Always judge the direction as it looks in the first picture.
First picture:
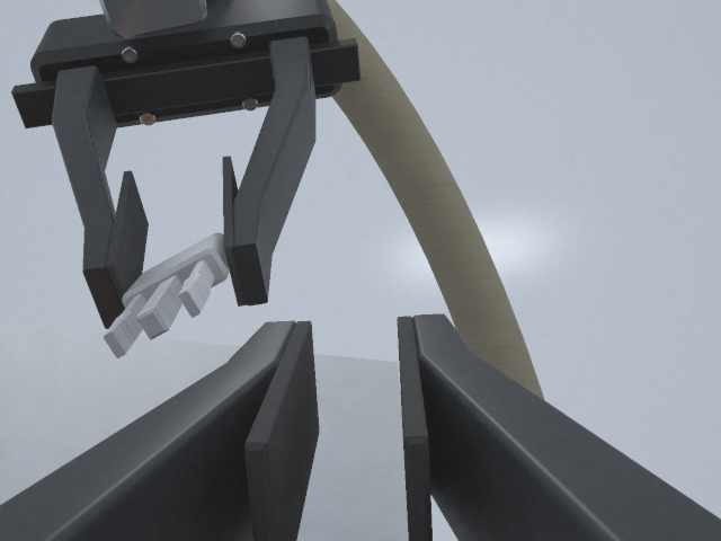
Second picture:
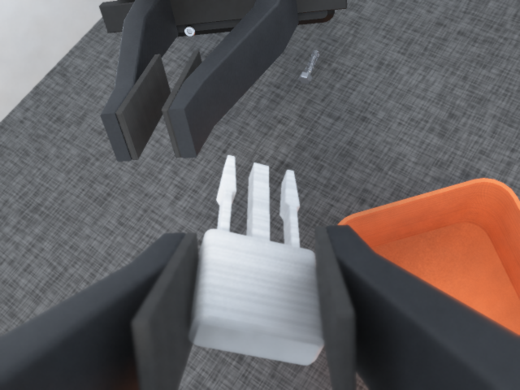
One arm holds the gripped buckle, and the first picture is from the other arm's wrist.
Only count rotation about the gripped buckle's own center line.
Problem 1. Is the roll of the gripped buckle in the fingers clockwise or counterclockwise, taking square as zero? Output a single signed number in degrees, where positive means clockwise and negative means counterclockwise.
-20
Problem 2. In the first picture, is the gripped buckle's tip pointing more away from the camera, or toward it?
toward
